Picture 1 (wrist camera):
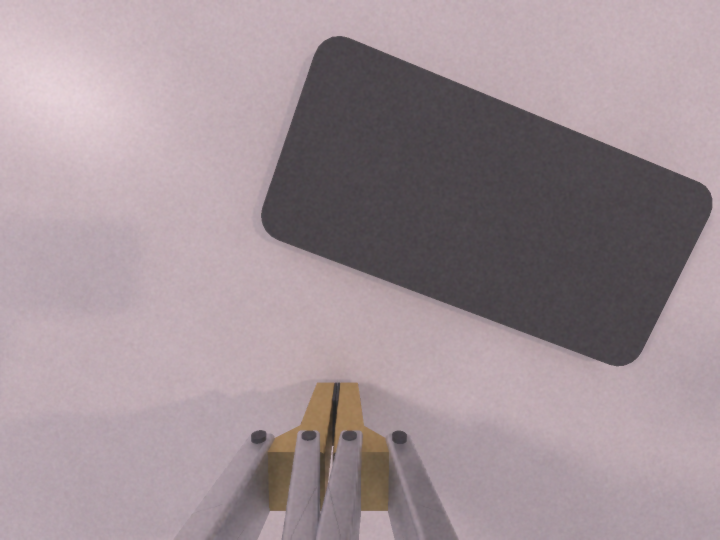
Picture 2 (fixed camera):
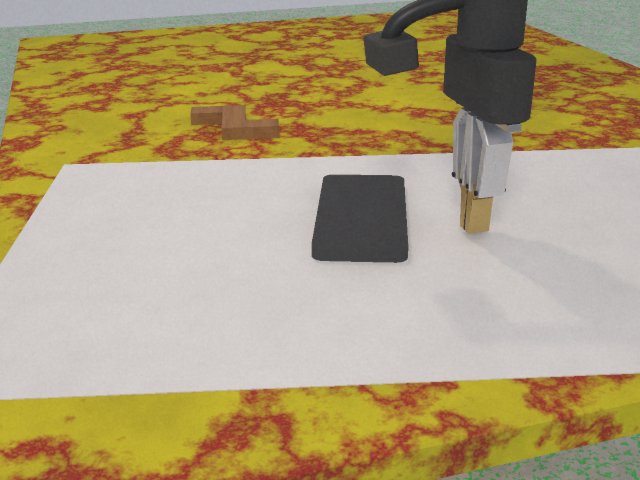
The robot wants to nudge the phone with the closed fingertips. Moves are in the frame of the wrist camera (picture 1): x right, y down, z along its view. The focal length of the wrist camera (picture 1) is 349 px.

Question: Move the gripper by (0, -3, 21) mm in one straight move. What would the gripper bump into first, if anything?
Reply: The table

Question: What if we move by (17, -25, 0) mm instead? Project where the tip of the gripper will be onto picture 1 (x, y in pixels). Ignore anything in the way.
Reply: (376, 344)
